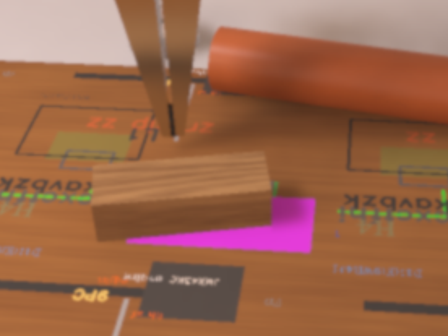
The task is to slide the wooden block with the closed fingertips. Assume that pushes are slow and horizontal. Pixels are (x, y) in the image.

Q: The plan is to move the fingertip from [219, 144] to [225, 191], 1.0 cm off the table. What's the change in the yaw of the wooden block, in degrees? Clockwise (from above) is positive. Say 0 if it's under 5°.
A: 18
